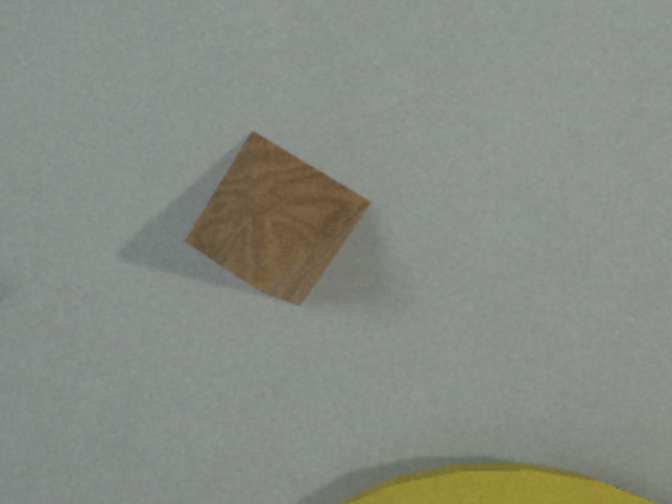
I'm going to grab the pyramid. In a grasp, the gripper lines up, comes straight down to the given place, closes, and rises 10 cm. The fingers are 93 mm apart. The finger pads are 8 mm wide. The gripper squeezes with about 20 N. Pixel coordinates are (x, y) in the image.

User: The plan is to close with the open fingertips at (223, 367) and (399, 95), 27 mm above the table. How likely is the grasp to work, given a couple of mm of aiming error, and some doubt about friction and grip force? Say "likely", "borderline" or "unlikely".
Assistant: likely
